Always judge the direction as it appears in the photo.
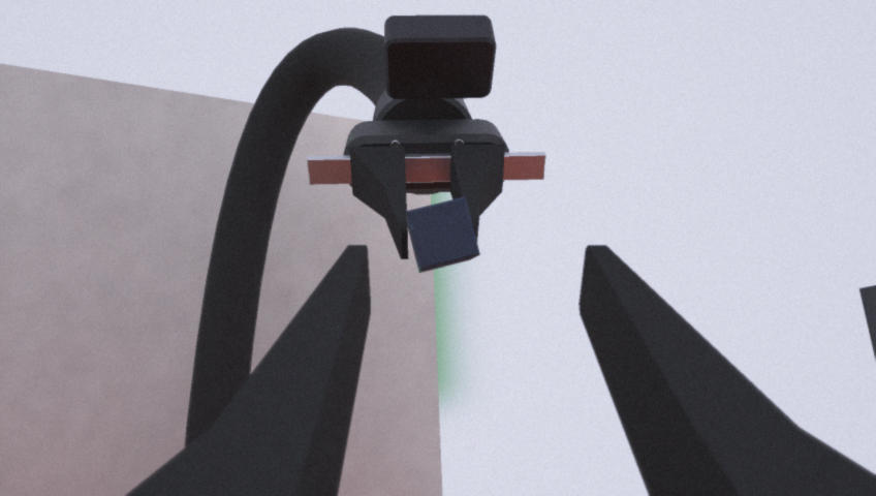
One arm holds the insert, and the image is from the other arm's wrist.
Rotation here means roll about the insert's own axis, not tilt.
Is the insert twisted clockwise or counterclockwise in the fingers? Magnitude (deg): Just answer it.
Counterclockwise, 12°
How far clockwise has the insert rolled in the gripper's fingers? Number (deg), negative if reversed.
-12
